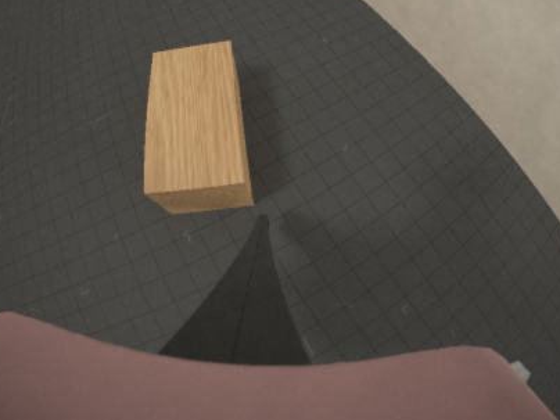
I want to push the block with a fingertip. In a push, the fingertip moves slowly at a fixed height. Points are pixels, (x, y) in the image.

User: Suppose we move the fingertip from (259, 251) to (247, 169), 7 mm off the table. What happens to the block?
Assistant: It slides, and turns counterclockwise by about 15° (seen from above).
